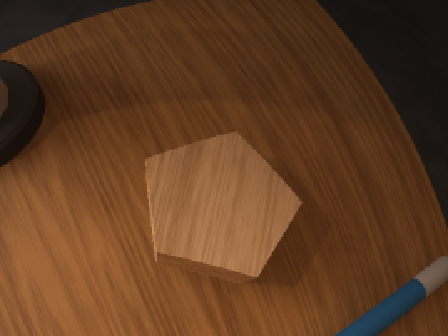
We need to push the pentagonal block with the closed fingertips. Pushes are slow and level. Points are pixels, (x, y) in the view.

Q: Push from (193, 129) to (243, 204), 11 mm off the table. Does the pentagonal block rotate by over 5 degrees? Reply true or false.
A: true
